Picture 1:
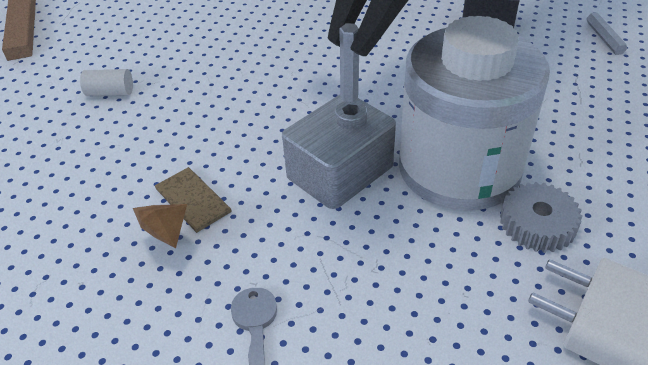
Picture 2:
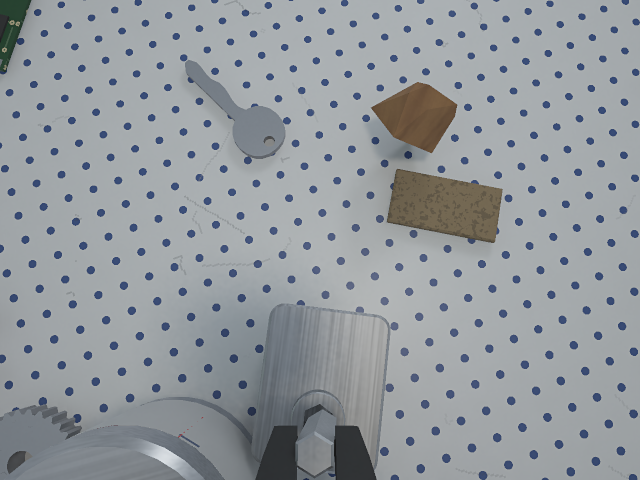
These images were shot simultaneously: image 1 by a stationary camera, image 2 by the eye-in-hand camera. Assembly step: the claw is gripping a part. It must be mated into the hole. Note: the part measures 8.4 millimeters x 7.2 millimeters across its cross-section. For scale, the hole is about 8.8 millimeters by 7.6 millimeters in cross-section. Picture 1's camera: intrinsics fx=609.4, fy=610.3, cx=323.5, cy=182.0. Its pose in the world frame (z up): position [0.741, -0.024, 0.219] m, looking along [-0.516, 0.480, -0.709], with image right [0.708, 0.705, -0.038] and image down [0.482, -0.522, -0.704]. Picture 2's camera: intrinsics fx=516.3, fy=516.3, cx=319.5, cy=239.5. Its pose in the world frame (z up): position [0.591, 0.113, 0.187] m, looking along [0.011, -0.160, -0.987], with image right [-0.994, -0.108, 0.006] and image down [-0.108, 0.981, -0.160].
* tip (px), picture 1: (349, 97)
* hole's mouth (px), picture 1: (351, 109)
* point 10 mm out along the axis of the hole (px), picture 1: (351, 92)
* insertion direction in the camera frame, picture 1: [0.04, 0.70, 0.71]
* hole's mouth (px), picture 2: (317, 420)
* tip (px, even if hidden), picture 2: (322, 425)
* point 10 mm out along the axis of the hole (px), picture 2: (318, 427)
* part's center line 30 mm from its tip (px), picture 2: (316, 447)
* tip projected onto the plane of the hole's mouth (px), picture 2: (322, 421)
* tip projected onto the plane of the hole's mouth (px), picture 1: (349, 108)
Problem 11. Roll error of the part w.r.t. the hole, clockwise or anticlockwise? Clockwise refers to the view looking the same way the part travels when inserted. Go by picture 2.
anticlockwise
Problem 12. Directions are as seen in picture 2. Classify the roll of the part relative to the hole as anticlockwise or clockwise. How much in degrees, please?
anticlockwise, 7 degrees
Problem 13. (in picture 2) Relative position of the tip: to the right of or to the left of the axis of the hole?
right
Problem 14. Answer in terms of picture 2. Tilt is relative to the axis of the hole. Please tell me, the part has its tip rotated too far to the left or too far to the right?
Too far to the right.
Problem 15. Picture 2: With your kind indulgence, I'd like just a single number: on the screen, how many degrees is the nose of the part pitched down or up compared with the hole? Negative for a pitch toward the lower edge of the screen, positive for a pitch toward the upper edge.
-3°
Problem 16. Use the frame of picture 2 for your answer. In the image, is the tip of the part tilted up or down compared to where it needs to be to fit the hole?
down
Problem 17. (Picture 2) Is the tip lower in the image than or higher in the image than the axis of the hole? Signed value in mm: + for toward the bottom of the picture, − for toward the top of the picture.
0.2
